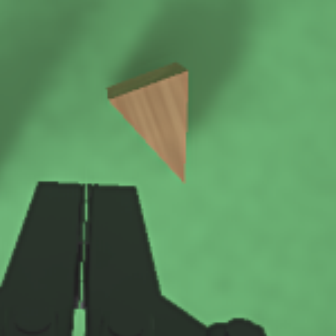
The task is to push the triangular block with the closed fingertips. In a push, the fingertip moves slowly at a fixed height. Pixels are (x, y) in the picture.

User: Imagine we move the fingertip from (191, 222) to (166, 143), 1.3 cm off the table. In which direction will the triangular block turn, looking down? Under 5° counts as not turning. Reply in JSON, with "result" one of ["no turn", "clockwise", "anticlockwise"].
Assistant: {"result": "no turn"}
